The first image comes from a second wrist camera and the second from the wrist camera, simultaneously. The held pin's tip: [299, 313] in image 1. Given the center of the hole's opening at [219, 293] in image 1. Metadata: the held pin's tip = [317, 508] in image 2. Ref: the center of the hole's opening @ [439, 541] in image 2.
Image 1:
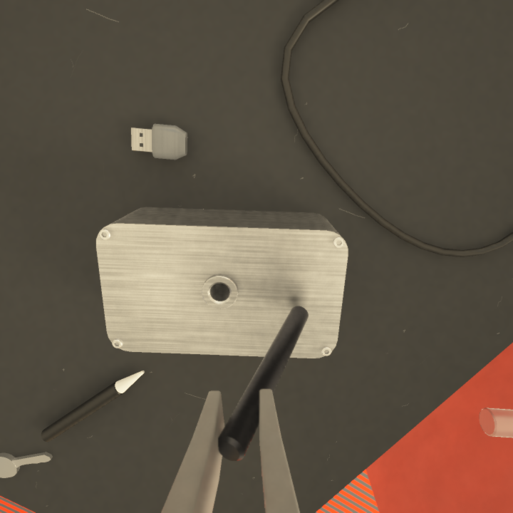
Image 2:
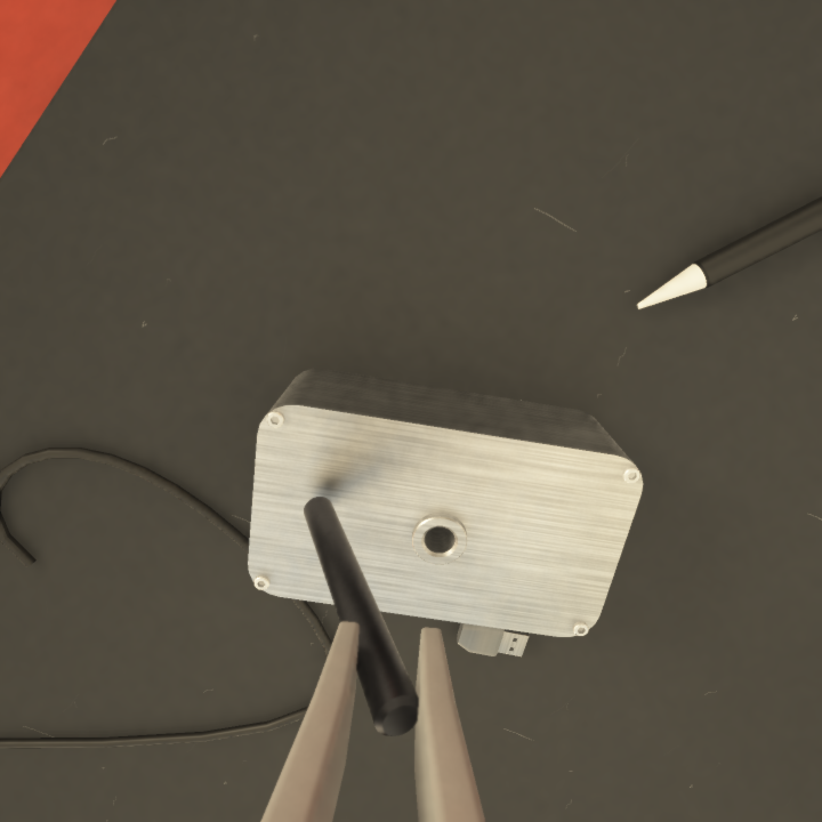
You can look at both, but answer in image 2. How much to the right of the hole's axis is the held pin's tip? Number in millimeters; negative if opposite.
-41

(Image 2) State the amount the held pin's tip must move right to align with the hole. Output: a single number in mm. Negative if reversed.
+41

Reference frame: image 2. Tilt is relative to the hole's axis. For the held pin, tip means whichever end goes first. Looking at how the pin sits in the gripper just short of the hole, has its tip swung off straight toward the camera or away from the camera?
Its tip has swung 3° away from the camera.

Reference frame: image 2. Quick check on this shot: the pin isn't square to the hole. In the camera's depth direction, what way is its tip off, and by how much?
Away from the camera, 3°

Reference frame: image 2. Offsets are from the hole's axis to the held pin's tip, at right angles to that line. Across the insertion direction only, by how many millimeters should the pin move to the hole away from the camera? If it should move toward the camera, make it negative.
+9 mm

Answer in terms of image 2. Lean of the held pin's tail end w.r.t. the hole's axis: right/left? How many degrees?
Right, 20°
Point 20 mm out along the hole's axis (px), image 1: [214, 311]
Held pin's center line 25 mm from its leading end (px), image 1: [285, 340]
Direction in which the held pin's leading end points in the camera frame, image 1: [0.36, -0.35, 0.87]
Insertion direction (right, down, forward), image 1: [0.02, -0.32, 0.95]
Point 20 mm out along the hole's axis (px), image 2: [441, 579]
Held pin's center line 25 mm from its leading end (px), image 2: [334, 550]
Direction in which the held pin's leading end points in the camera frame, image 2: [-0.33, -0.31, 0.89]
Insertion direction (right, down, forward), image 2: [0.02, -0.33, 0.94]
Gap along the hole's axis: 3 mm
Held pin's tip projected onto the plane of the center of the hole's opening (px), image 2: [319, 502]
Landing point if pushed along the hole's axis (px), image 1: [299, 309]
